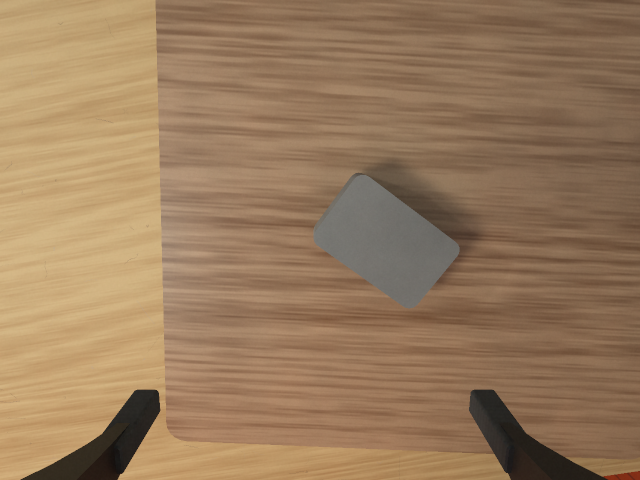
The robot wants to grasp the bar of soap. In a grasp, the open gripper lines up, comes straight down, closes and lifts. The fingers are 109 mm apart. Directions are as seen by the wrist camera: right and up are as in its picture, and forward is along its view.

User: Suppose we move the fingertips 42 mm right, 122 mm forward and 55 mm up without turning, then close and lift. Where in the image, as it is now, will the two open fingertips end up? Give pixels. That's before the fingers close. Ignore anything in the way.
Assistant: [298, 241] and [466, 242]

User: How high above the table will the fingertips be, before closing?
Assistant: 20 mm

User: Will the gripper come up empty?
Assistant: No.

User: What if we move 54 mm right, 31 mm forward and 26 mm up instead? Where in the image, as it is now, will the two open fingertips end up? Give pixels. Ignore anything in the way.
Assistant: [315, 310] and [569, 310]

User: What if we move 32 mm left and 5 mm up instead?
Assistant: [69, 387] and [379, 387]

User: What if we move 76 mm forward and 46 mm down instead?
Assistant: [214, 432] and [418, 431]

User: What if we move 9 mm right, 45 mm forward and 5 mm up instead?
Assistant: [217, 351] and [453, 351]
